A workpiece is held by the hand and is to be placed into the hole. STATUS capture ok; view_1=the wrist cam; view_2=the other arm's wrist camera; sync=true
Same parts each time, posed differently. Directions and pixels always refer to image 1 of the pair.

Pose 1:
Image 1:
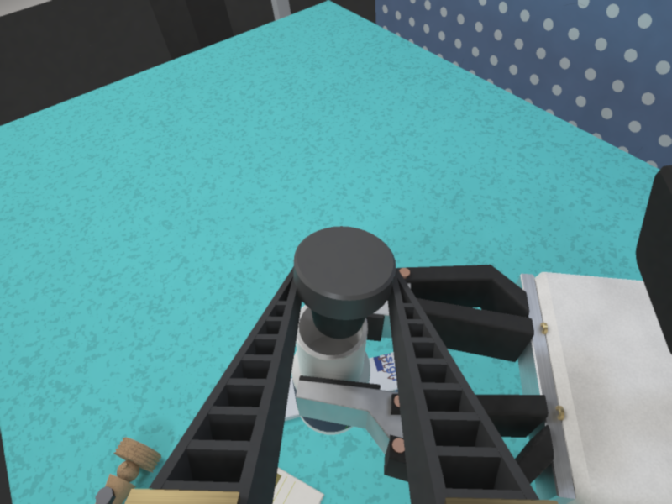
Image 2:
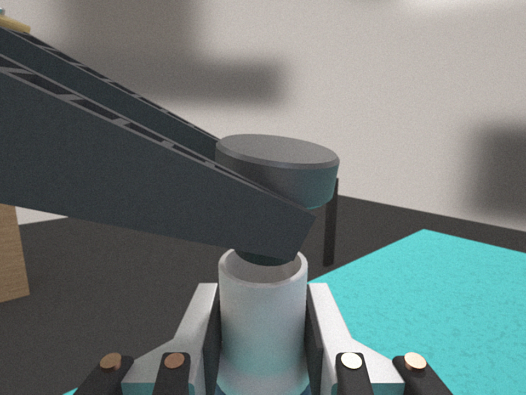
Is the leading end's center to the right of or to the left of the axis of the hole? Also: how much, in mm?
2.6 mm right

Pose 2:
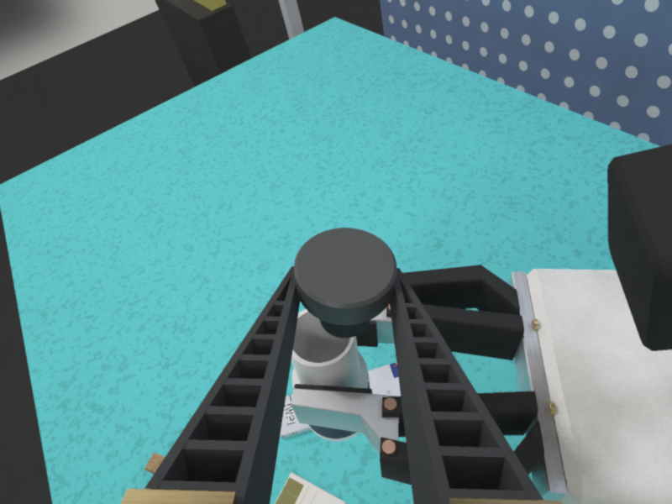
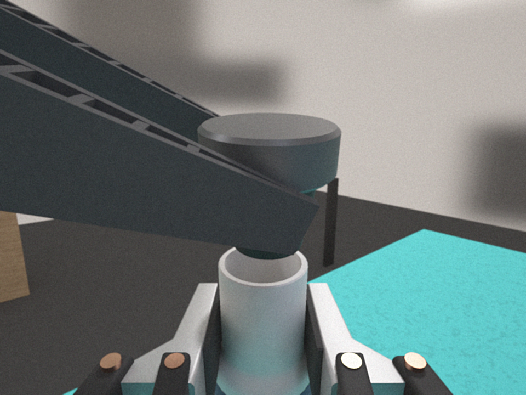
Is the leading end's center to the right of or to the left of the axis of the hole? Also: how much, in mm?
10.2 mm right

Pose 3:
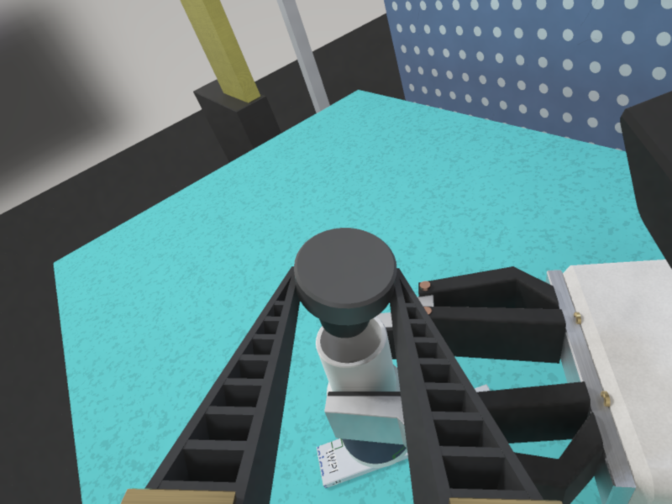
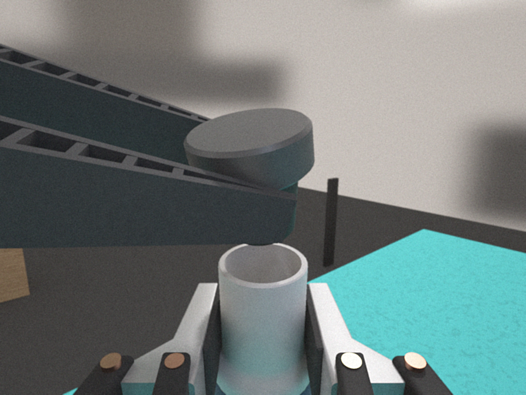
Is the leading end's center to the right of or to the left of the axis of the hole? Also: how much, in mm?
0.1 mm left

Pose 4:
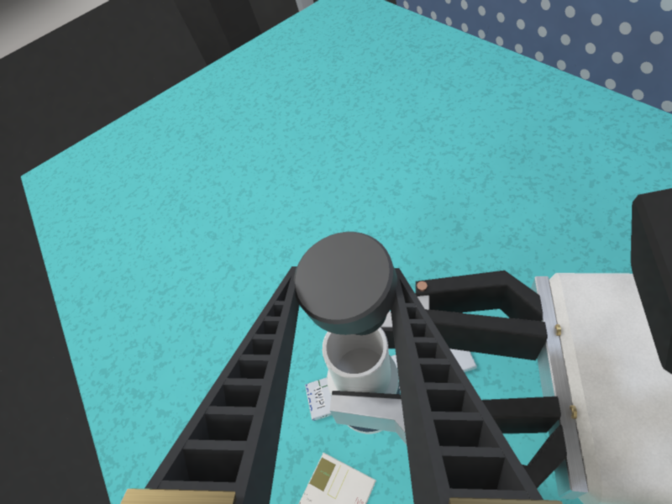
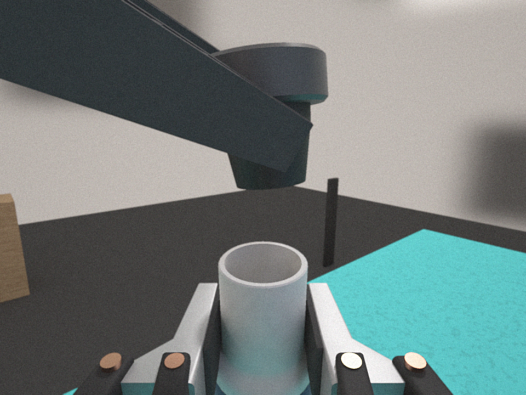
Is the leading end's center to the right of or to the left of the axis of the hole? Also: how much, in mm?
5.9 mm right

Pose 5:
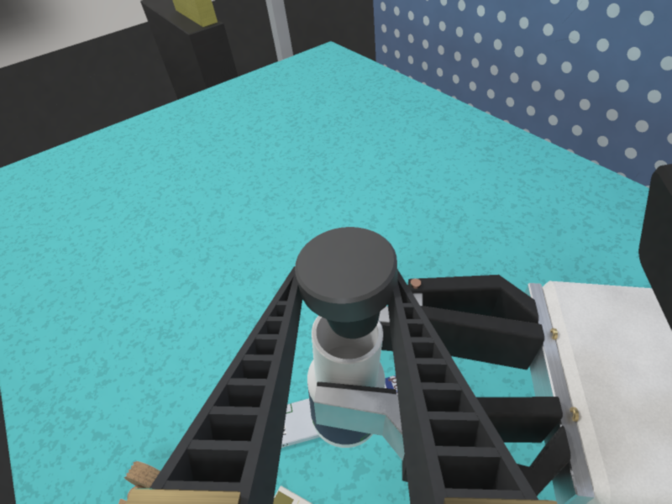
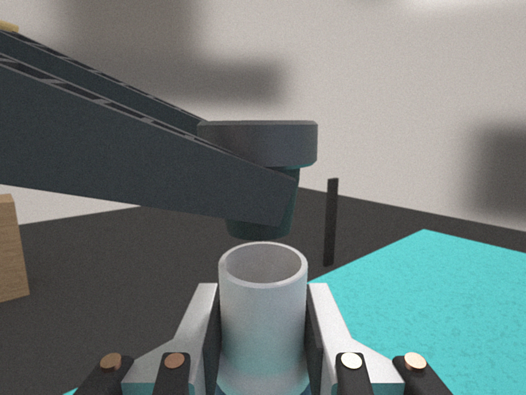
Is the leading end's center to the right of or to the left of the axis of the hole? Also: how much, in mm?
2.2 mm right
